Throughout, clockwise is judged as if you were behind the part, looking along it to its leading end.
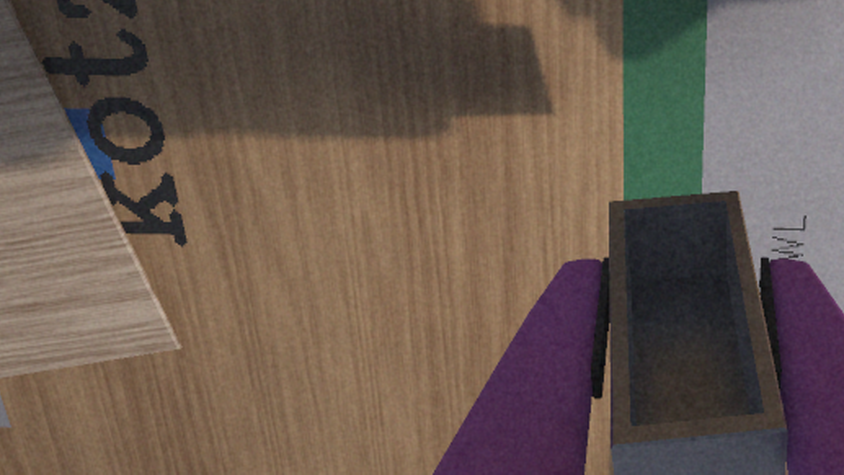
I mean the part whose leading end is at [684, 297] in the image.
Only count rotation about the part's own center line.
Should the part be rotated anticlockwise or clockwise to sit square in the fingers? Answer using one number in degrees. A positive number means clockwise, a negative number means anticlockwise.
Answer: -5
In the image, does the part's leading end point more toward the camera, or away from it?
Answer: Toward
